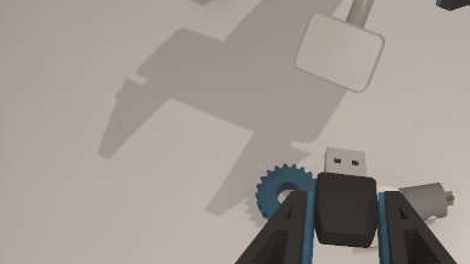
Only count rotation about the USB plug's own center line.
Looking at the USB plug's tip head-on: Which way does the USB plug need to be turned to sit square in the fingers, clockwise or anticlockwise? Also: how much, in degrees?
Clockwise, 11.3°
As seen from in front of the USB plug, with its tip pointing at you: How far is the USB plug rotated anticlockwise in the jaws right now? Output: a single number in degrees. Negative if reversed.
11.3
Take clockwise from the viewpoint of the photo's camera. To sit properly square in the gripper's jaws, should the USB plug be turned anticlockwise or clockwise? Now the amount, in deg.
Anticlockwise, 11.3°
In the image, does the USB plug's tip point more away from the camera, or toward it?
Away
